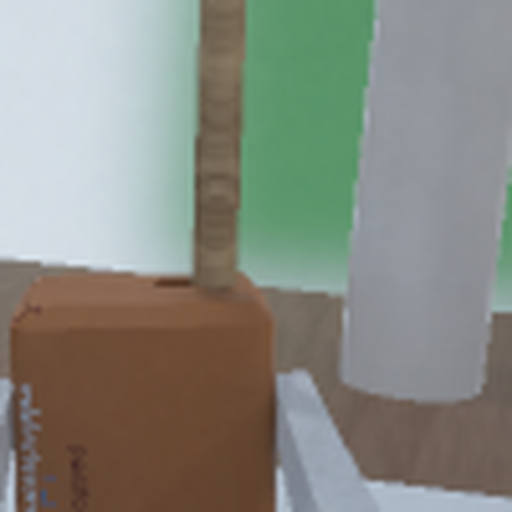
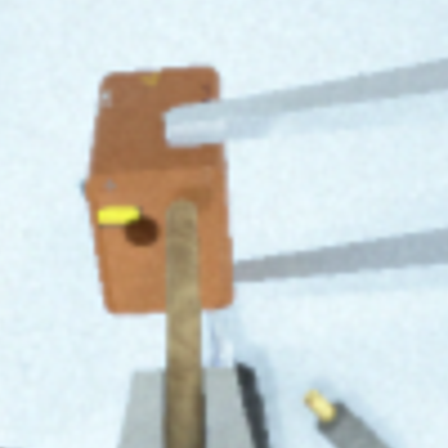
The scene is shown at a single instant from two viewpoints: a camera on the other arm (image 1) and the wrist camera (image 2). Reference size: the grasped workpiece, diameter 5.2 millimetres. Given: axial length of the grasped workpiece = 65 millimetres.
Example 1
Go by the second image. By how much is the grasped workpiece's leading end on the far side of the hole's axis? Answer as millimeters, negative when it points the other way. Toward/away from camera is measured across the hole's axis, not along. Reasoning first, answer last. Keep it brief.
The second image: leading end at [181, 211], hole at [142, 231]
The first image: leading end at [214, 287], hole at [179, 282]
Let g be the gap along the axis, d the offset away from the second image's camera, and s the offset to the right in the second image
s ≈ 6.6 mm
In the second image it looks -3.7 mm out along the axis: 0.56 g + 0.83 d - 0.02 s = -3.7
In the first image it looks -0.7 mm out along the axis: 0.98 g + 0.02 d - 0.18 s = -0.7
Solving: g = 0.6 mm, d = -4.7 mm
So: -4.7
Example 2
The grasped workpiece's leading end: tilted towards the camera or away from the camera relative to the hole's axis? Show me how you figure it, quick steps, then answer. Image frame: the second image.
If it were straight, the grasped workpiece would be seen about 33° from end-on
It's seen about 30° from end-on
Its back end leans 33 - 30 = 3° towards the camera, so its leading end points away from the camera
So: away
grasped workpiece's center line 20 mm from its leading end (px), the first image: [219, 114]
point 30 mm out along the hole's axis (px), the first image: [175, 30]
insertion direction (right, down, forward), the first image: [0.02, 0.98, 0.18]
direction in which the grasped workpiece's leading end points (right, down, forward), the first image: [-0.02, 0.98, 0.20]
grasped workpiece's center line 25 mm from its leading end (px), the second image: [182, 296]
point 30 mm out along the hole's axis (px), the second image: [134, 343]
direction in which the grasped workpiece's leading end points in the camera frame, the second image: [0.00, -0.56, 0.83]
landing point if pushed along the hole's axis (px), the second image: [181, 209]
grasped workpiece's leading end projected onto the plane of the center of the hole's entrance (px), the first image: [214, 293]
